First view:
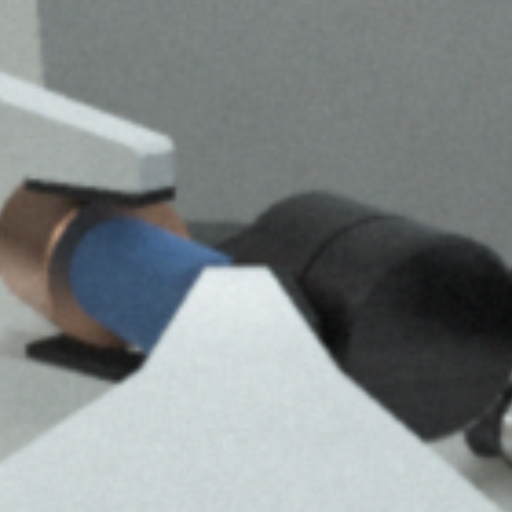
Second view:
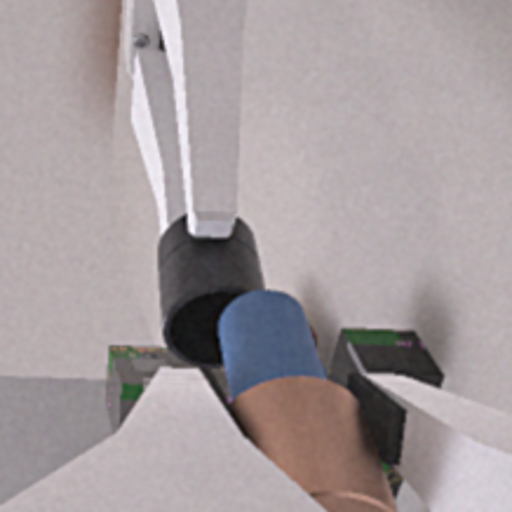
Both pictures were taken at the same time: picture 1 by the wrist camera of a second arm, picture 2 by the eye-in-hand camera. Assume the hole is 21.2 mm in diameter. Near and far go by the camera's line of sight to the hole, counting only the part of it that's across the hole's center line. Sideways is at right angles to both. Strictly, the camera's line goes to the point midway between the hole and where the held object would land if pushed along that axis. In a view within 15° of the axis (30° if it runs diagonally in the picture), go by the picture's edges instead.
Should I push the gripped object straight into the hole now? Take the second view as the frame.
Not yet. Tilt the gripped object's rear end 4 deg to the far side, pivoting on its leading end. Move the gripped object 9.5 mm left and 7.1 mm to the far side. Then guide it straight in.

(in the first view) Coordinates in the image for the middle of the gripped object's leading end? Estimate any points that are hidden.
(220, 324)

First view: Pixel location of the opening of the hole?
(309, 280)

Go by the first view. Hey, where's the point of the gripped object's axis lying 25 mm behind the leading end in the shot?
(144, 283)

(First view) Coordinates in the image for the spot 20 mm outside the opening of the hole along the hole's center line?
(245, 249)

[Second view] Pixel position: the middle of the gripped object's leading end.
(261, 320)

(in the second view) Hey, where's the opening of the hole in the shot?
(217, 329)

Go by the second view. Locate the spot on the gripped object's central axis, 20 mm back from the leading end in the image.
(276, 382)

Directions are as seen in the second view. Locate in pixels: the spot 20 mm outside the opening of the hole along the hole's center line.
(225, 393)

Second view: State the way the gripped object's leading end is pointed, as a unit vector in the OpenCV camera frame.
[-0.02, -0.64, 0.77]

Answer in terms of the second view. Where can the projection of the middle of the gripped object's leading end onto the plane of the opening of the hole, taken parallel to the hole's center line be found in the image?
(256, 297)

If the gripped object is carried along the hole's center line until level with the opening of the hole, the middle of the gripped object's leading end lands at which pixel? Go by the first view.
(244, 339)
